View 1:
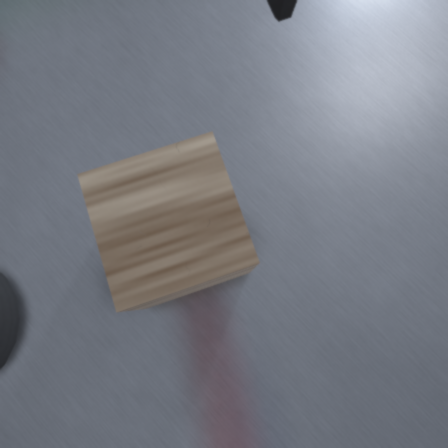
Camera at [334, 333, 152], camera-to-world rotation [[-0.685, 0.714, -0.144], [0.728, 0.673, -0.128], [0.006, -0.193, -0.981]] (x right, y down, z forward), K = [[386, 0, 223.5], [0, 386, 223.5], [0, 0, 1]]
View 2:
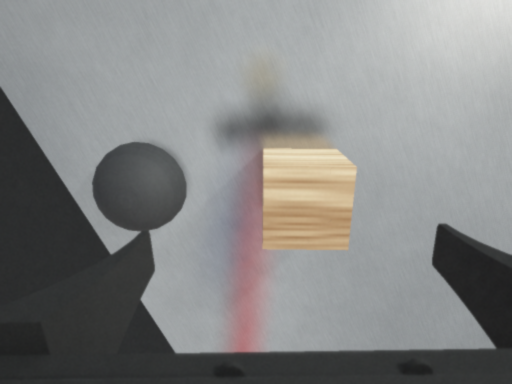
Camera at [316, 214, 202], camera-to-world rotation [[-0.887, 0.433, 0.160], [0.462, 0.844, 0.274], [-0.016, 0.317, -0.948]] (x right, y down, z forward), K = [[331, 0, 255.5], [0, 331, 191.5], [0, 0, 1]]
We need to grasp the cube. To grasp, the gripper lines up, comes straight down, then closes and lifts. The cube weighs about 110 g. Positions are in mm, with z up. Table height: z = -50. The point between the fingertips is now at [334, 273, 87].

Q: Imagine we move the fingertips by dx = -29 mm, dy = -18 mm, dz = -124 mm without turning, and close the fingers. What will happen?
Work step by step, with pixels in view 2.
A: Open fingertips: [227, 130] and [380, 125]
Their height above the table: 13 mm
Way in: clear.
Between the pads: nothing. They close 7 mm to the side of it.
Answer: The fingers miss it, and close on air.
